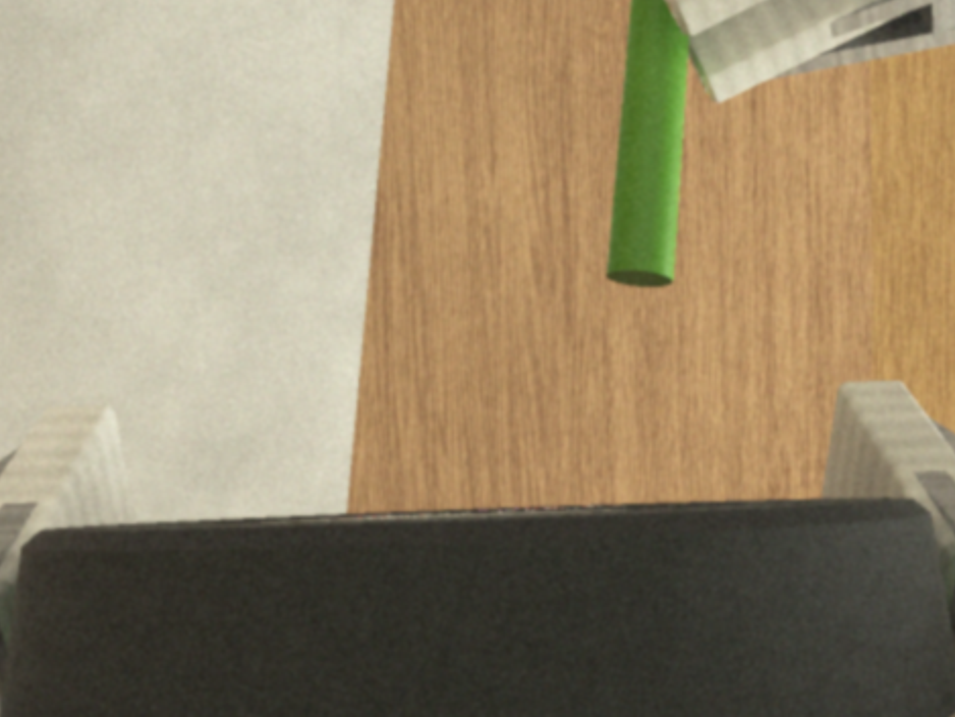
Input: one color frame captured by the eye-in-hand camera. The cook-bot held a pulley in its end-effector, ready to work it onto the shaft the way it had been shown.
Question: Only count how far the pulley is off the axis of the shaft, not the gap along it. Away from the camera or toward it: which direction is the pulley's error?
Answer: Toward the camera.
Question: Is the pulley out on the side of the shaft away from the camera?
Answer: No
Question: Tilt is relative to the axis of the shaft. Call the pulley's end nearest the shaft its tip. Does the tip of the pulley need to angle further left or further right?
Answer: Further right
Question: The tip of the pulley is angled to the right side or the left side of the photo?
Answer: It is angled to the left side.
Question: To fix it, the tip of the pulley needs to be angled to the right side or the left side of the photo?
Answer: It needs to be angled to the right side.
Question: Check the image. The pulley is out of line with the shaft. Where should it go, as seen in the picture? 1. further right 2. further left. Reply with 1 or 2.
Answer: 1
